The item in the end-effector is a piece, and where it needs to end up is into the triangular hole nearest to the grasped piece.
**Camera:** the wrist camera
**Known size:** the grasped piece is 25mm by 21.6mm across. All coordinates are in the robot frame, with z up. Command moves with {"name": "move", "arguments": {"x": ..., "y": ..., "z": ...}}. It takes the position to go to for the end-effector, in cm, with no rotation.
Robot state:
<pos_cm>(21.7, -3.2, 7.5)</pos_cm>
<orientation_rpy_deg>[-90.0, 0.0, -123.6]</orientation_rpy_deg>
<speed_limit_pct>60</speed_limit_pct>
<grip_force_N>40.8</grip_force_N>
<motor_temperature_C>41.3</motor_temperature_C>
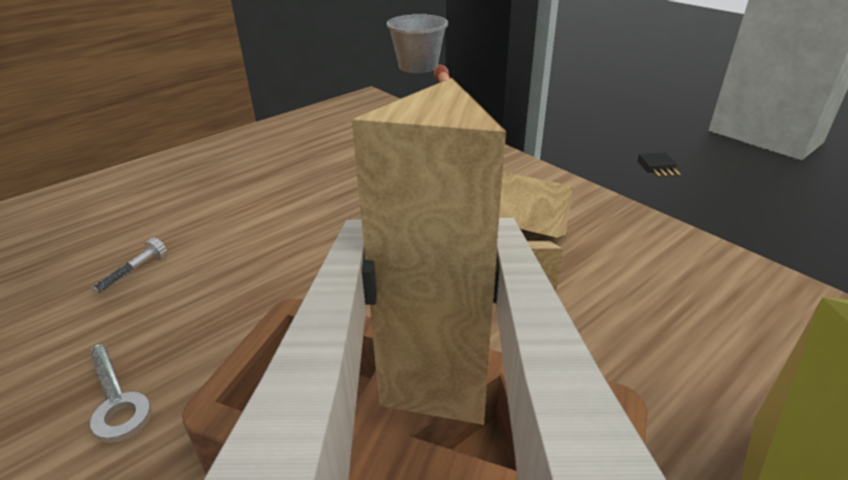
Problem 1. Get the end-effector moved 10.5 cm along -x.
{"name": "move", "arguments": {"x": 11.2, "y": -3.2, "z": 7.5}}
